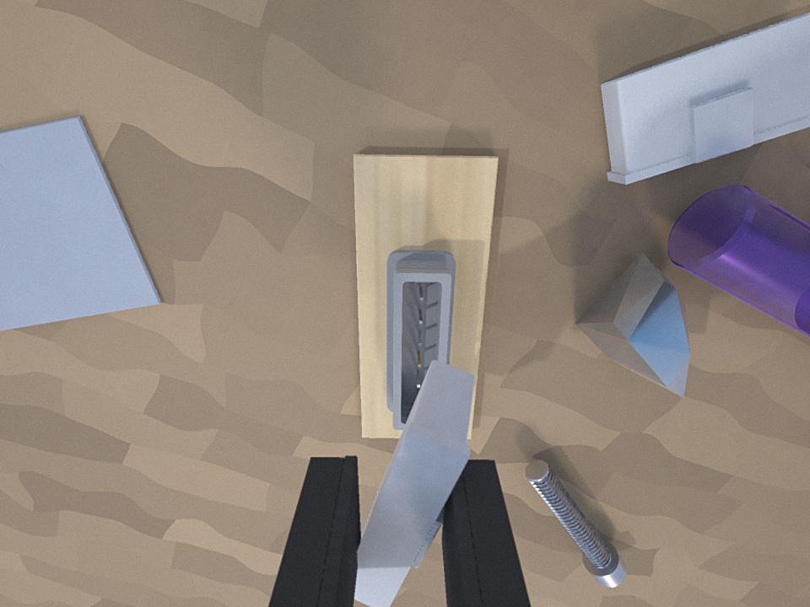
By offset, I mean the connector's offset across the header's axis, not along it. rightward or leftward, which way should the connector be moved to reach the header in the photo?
rightward
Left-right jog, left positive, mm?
-1 mm
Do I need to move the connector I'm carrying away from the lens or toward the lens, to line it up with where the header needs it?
I need to move it toward the lens.
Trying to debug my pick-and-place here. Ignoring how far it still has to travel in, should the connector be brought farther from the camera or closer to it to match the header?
Closer
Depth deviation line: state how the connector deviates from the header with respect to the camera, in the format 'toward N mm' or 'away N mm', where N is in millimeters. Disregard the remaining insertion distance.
away 8 mm
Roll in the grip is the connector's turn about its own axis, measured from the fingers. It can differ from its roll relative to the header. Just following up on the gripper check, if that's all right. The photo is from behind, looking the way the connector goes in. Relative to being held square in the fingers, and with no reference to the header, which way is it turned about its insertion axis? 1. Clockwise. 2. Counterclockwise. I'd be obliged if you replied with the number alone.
1
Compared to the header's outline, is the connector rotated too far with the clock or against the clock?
with
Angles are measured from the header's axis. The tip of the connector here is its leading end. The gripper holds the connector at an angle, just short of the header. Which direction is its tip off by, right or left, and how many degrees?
Right, 12 degrees
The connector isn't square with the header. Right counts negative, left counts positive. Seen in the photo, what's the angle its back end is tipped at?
12°
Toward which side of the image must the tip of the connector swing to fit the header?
Left
